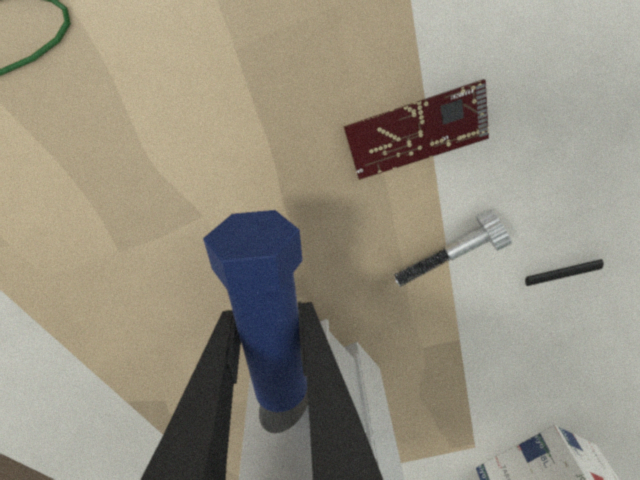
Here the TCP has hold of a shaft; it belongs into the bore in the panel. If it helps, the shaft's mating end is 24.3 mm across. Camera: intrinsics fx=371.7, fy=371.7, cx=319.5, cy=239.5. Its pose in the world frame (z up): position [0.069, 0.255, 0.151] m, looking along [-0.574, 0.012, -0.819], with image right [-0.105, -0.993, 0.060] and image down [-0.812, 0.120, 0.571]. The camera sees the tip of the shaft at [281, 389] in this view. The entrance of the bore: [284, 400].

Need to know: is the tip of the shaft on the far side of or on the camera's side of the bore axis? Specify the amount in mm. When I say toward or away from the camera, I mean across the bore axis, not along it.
Camera's side, 1.8 mm
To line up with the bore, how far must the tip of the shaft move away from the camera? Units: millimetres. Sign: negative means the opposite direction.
1.8
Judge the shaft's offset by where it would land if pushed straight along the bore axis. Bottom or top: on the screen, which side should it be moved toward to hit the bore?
bottom
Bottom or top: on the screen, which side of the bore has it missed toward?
top
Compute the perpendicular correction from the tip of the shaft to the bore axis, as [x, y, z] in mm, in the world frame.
[-1.5, 3.2, 0.7]
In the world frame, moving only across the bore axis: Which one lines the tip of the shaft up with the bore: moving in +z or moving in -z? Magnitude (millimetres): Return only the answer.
+z, 0.7 mm
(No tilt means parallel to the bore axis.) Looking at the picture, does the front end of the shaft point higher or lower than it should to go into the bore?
lower
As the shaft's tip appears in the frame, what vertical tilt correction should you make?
Tip tilted up
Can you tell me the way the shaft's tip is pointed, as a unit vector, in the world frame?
[-1.00, 0.05, -0.02]
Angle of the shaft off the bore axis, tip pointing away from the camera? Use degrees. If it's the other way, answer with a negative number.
21
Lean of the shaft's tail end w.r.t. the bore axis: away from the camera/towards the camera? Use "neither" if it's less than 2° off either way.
Towards
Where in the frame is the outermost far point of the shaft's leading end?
[269, 375]
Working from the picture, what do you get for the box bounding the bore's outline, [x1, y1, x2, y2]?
[258, 371, 310, 433]
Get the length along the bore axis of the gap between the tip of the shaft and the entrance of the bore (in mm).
7.2 mm
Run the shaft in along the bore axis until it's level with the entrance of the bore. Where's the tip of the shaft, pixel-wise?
[290, 396]
